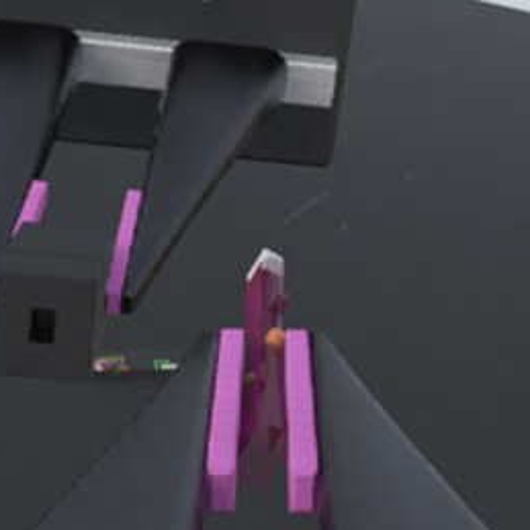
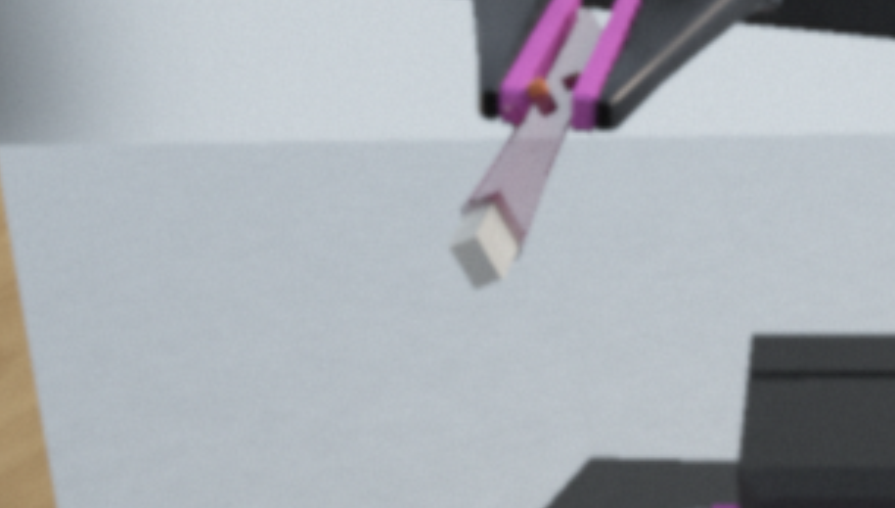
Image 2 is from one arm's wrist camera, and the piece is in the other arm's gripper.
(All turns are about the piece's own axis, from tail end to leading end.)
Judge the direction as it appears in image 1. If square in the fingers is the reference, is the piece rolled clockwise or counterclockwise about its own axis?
clockwise

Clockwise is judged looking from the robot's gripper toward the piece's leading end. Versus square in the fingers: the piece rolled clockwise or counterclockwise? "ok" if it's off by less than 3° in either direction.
clockwise

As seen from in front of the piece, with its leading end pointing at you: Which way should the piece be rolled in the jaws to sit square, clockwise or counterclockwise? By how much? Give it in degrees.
30.1° clockwise
